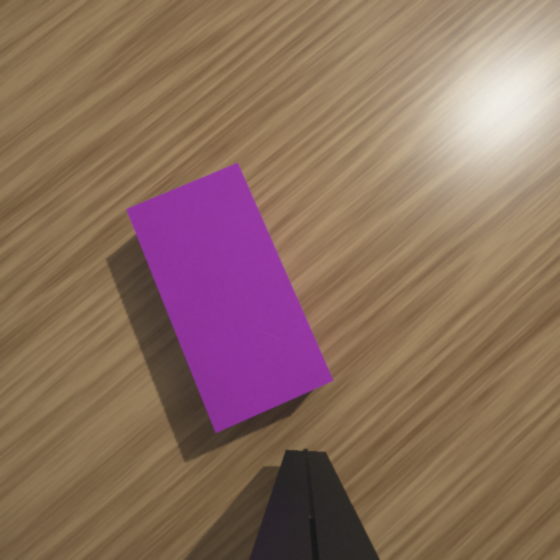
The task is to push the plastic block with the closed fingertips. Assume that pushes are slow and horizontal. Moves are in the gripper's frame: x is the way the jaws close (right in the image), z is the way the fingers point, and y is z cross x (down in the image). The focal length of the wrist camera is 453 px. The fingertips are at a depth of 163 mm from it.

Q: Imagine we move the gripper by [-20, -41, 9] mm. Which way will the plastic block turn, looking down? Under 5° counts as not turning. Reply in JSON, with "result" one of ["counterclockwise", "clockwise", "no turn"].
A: {"result": "no turn"}

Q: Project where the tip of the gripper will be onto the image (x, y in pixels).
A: [254, 349]

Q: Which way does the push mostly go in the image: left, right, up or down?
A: up

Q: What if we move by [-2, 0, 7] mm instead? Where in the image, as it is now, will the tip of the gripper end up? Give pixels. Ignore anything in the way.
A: [299, 459]
